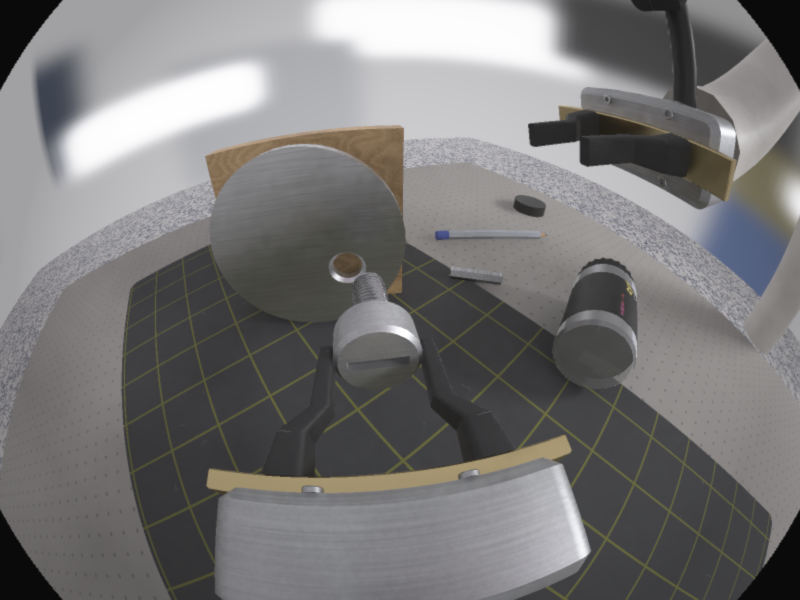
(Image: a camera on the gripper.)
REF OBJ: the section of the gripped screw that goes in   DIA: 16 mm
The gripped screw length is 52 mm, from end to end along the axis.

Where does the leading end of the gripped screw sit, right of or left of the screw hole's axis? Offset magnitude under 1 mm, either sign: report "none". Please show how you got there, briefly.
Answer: Leading end at (368, 286), screw hole at (347, 267)
Gap along the axis ≈ 25.2 mm
Pushed straight in, it lands at (366, 257)
Its miss has a component of 19.5 px right
Scale that way ≈ 1.8 px/mm
Offset = 19.5 / 1.8 = 10.8 mm
So: right
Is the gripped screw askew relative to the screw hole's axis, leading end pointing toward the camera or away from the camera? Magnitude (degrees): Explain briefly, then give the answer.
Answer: If it were straight, the gripped screw would be seen about 39° from end-on
It's seen about 30° from end-on
Its rear end leans 39 - 30 = 9° toward the camera, so its leading end points away from the camera
So: away, 9°
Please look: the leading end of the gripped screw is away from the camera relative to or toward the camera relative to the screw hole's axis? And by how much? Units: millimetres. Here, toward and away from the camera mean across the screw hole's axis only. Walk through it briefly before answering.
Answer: Leading end at (368, 286), screw hole at (347, 267)
Gap along the axis ≈ 25.2 mm
Pushed straight in, it lands at (366, 257)
Its miss has a component of 10.1 px toward the camera
Scale that way ≈ 1.49 px/mm
Offset = 10.1 / 1.49 = 6.8 mm
So: toward, 6.8 mm
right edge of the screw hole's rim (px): (362, 267)
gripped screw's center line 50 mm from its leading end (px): (378, 360)
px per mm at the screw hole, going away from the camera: 1.5
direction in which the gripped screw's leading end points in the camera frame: [-0.16, -0.54, 0.83]
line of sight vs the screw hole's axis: 35°
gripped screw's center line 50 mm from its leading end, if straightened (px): (374, 374)
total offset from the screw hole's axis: 12.8 mm
